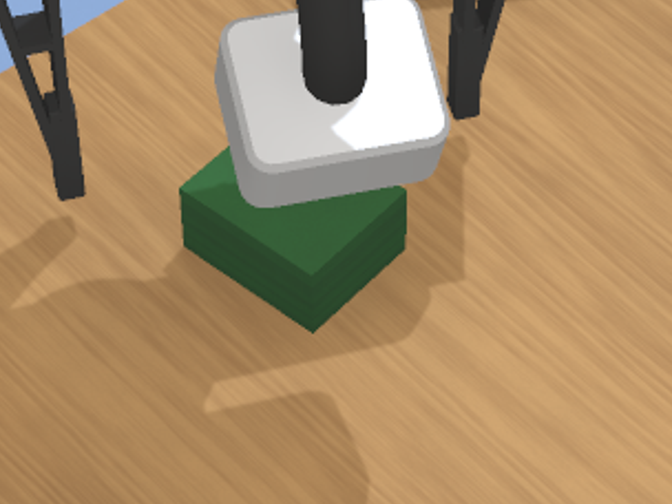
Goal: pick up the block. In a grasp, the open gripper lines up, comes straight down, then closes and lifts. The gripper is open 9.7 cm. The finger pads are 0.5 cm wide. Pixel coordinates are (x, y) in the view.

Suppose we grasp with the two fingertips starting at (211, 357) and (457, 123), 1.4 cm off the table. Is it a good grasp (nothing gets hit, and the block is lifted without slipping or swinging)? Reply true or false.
true
